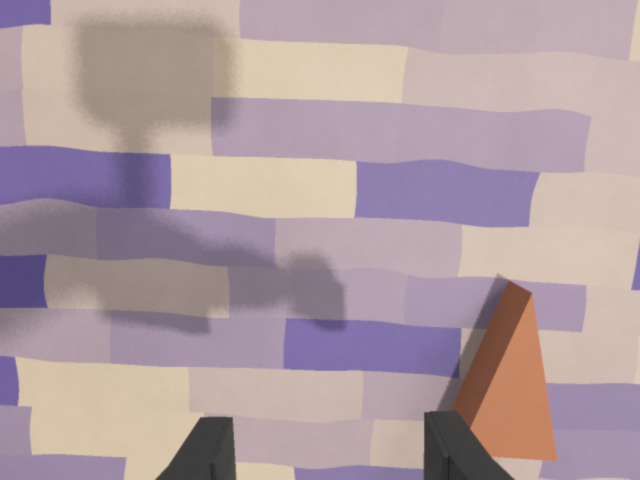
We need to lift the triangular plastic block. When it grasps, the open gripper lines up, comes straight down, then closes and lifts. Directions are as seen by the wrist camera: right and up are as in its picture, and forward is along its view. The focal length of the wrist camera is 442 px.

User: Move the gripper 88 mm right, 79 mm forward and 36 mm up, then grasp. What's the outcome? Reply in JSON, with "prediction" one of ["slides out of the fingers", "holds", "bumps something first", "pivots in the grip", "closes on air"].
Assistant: {"prediction": "holds"}

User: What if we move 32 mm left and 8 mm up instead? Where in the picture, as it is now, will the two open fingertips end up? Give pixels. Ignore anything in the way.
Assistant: (129, 425) and (317, 420)

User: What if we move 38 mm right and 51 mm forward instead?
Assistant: (348, 393) and (485, 390)
